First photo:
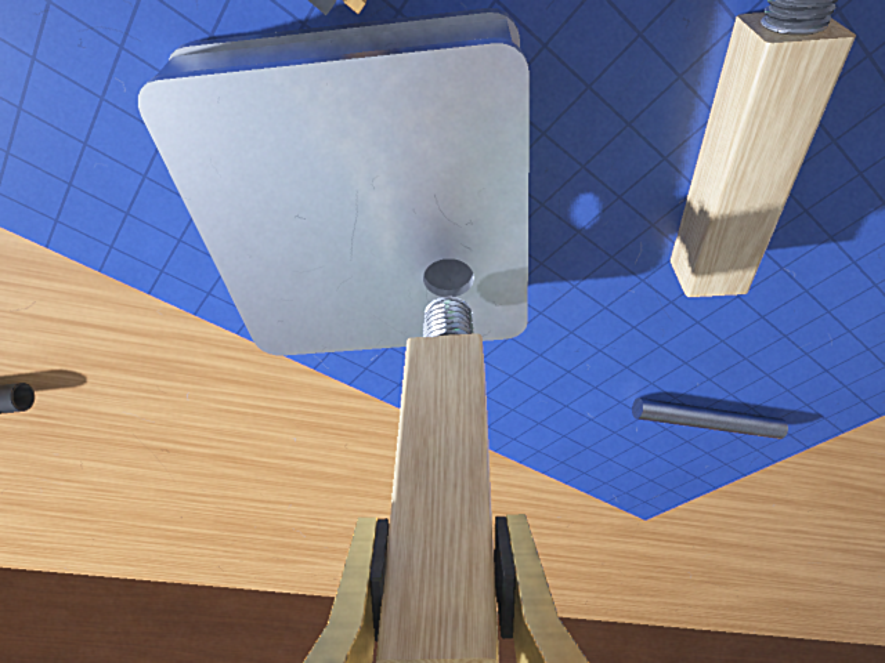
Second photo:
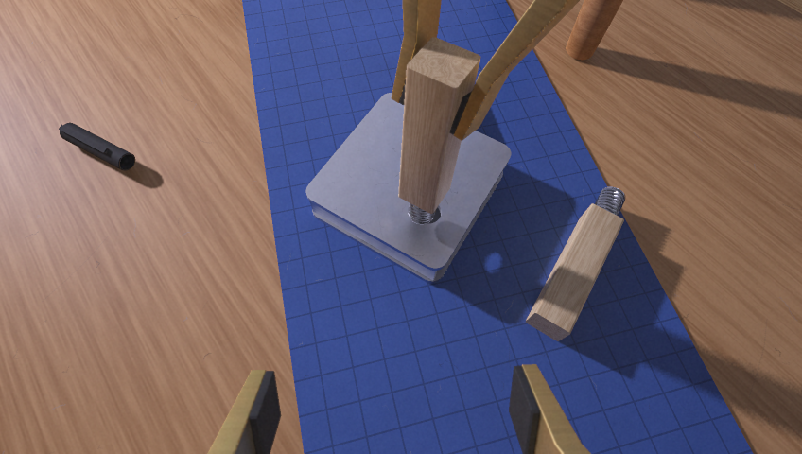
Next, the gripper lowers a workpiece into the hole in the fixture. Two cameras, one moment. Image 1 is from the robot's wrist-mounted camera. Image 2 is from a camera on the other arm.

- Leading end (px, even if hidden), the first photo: (448, 314)
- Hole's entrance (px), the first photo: (448, 278)
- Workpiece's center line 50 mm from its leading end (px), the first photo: (446, 436)
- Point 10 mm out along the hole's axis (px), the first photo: (448, 299)
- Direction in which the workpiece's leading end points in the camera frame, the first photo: [0.02, -0.66, 0.75]
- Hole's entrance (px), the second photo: (427, 211)
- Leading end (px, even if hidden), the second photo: (421, 213)
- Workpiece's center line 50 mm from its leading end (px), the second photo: (429, 158)
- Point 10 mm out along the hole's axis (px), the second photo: (428, 203)
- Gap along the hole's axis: 8.7 mm
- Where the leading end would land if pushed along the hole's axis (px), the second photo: (420, 220)
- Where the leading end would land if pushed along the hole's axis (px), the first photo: (448, 296)
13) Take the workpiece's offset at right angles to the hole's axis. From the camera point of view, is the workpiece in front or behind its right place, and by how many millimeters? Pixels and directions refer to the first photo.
Behind, 7.7 mm
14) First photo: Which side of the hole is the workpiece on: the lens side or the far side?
the far side
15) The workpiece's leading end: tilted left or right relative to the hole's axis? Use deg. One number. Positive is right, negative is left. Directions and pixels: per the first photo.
1.4
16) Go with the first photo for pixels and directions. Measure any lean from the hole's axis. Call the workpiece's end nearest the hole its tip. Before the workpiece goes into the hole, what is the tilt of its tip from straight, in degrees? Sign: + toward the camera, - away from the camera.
-4.2°
